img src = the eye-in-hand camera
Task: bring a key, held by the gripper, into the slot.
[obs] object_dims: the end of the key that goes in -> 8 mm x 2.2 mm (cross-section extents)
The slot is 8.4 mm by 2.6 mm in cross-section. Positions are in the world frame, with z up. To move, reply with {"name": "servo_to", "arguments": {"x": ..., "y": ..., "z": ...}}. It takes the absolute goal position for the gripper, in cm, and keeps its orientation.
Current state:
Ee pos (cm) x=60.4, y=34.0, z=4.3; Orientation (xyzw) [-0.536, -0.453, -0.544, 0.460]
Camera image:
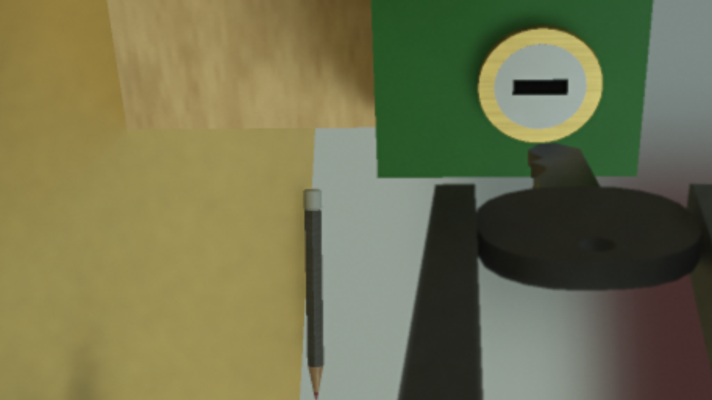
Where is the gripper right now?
x=60.4, y=34.0, z=4.3

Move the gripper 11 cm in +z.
{"name": "servo_to", "arguments": {"x": 60.4, "y": 34.0, "z": 15.3}}
